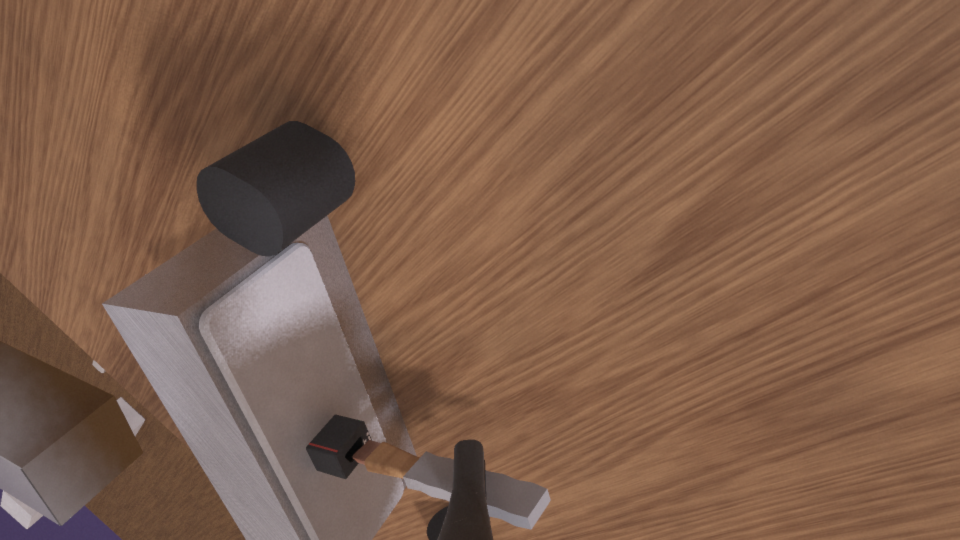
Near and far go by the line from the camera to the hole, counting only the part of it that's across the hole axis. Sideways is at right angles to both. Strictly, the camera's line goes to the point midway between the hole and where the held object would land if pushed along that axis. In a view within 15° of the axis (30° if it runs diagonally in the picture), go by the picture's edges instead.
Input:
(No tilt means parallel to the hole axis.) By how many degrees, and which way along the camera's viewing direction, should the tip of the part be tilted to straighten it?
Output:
8° toward the camera
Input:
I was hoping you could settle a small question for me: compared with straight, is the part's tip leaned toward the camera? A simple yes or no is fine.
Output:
No
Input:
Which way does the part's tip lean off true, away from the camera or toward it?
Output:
Away
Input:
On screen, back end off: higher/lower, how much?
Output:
Lower, 2°
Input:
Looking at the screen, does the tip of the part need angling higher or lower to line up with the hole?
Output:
Lower
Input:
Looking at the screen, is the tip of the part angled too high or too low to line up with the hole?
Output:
Too high
